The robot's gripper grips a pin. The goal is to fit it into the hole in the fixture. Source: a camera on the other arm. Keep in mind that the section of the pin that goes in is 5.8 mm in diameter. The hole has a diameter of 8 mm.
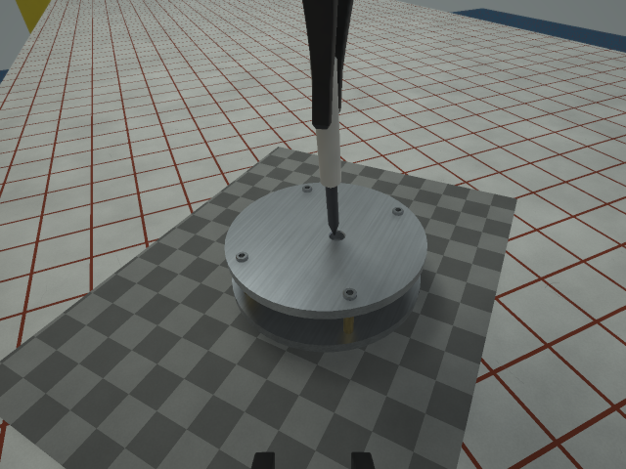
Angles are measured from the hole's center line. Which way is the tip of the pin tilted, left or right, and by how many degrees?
Right, 3 degrees
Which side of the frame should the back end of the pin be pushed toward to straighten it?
Right
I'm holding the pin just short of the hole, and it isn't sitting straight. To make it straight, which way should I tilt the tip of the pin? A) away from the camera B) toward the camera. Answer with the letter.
B
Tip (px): x=334, y=234
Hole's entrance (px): x=337, y=235
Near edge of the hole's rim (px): x=337, y=240
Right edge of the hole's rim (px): x=344, y=235
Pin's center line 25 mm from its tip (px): x=332, y=199
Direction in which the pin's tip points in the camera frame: [0.08, 0.69, 0.72]
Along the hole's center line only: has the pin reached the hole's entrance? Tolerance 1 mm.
Yes
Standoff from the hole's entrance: 0 mm
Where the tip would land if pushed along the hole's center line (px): x=334, y=235
